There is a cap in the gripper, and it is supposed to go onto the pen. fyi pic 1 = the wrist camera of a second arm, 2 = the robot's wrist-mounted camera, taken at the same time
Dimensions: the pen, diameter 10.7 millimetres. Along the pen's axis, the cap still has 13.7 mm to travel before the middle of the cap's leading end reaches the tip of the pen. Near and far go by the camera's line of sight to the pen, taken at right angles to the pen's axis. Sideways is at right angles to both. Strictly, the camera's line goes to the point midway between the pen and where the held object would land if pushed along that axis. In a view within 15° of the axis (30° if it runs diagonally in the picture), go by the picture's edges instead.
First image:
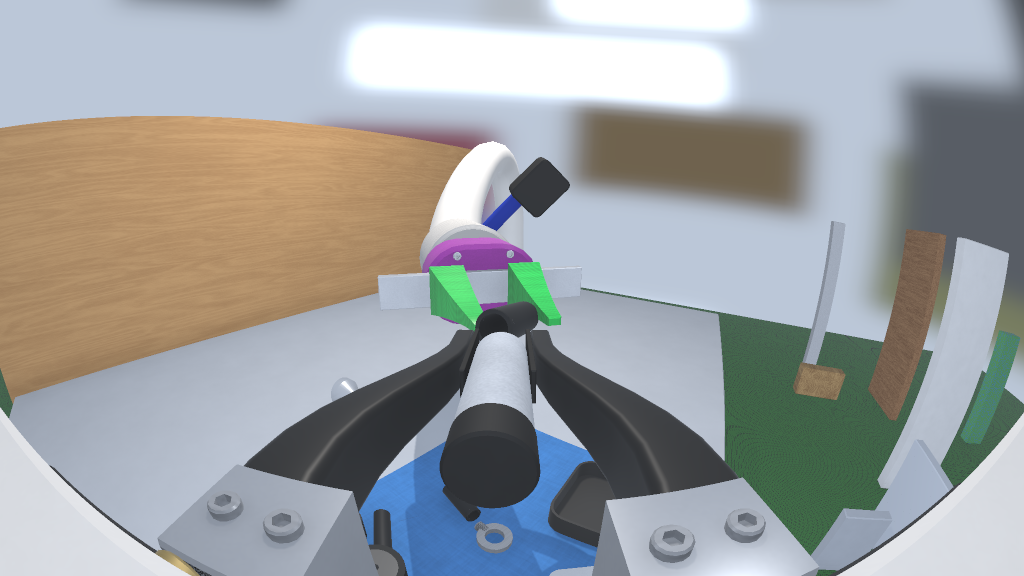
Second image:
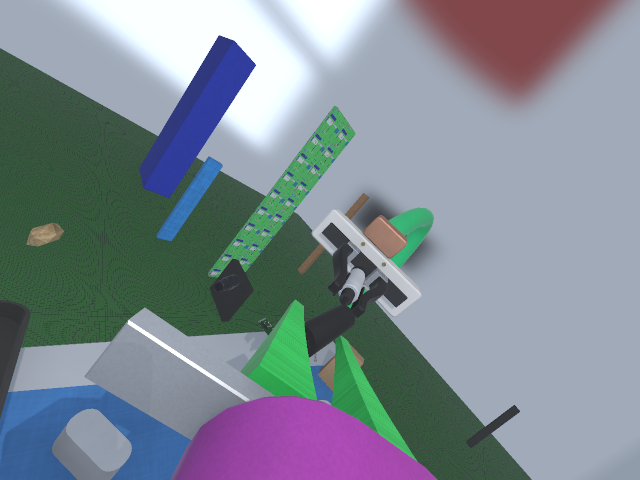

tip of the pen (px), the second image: (343, 303)

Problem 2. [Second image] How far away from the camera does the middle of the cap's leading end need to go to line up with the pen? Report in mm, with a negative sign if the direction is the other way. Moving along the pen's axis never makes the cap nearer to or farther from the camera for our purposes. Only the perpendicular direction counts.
-1.5

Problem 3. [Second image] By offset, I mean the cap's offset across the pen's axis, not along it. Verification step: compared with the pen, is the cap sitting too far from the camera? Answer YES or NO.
YES
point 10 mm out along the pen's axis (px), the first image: (503, 331)
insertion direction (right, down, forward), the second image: [0.29, -0.14, 0.95]
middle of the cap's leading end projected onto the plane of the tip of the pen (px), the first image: (491, 338)
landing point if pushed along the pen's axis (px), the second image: (347, 308)
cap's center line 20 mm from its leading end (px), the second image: (328, 326)
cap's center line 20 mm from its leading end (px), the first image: (508, 322)
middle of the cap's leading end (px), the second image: (344, 316)
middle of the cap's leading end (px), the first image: (493, 328)

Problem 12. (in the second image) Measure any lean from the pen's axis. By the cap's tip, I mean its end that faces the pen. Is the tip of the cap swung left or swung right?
It's swung right.

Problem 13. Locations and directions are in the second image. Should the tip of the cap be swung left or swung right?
It should be swung left.
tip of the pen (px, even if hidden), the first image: (503, 338)

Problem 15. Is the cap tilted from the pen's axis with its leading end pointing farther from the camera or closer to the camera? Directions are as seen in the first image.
closer

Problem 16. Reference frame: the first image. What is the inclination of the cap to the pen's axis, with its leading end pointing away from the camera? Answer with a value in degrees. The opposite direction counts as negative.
-4
